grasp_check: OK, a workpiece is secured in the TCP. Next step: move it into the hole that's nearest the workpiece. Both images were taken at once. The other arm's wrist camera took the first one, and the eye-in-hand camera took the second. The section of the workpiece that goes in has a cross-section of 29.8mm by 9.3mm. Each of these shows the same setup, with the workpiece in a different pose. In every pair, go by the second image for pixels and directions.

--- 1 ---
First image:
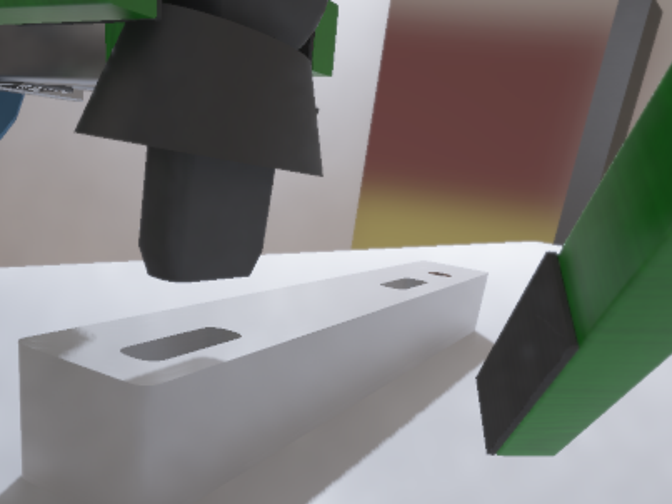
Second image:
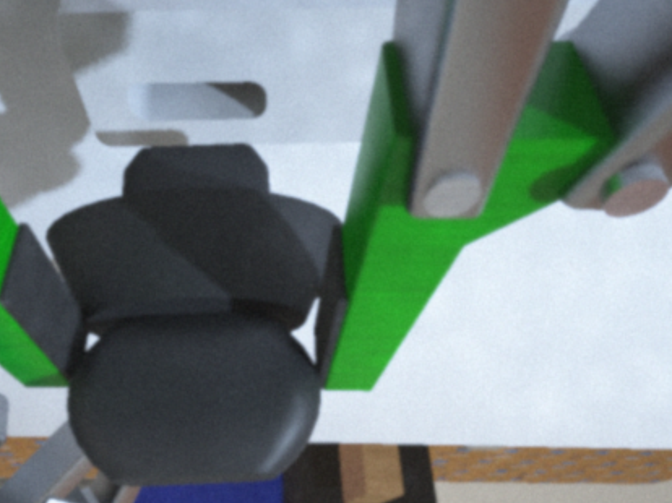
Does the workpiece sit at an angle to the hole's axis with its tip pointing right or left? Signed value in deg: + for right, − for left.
-2
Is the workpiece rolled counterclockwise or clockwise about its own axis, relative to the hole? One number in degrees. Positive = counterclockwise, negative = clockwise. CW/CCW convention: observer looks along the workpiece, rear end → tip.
0
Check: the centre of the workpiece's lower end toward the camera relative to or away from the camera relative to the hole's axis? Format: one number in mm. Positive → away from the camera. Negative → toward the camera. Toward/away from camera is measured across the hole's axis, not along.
3
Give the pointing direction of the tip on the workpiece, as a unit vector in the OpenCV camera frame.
[-0.04, -0.92, 0.38]

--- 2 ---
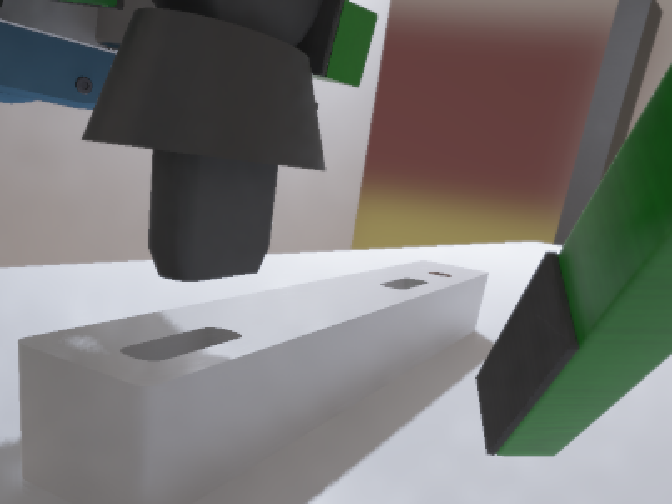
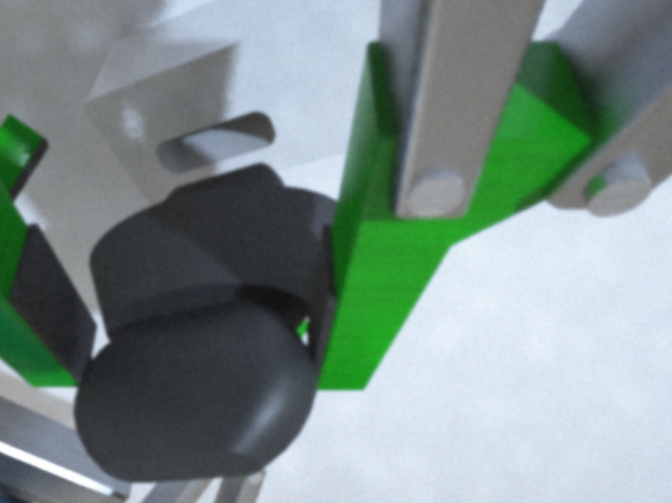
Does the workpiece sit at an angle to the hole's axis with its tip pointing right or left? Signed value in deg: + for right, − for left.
0
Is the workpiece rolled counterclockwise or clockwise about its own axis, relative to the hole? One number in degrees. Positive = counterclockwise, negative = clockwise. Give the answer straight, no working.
0
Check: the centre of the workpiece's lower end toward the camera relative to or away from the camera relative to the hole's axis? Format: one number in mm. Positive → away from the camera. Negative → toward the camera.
1
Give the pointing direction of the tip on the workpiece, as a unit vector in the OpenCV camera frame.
[0.07, -0.82, 0.56]

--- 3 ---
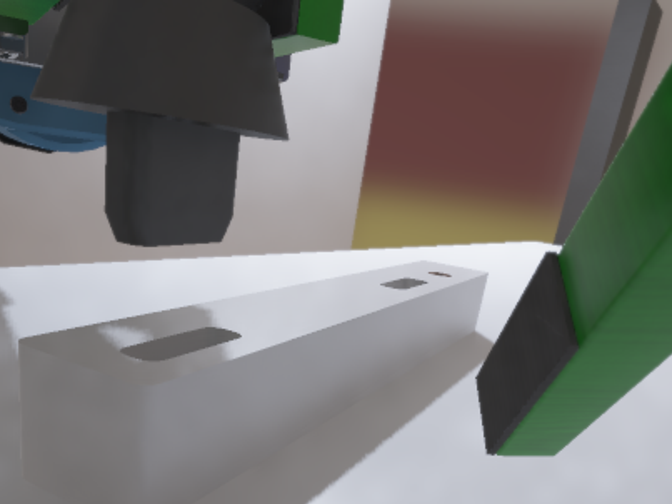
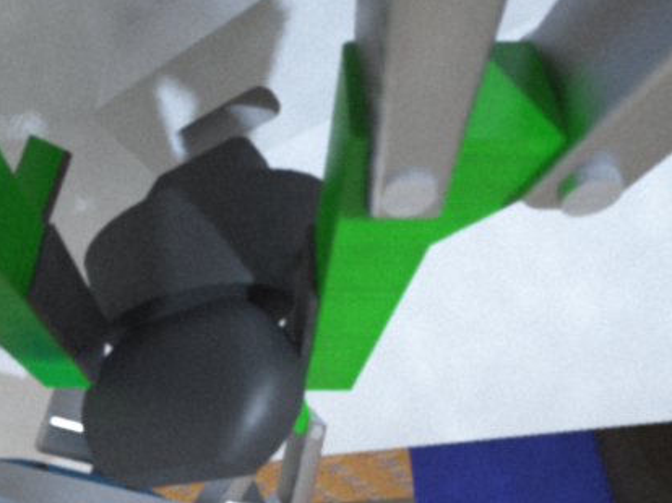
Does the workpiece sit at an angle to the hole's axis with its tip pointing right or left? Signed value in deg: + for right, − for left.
0
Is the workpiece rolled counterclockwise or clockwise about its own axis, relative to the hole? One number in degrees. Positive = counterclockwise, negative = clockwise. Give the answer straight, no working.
0
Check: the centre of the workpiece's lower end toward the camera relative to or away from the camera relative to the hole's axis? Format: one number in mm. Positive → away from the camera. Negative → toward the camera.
-4
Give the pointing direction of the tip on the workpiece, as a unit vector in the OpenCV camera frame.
[0.02, -0.89, 0.45]
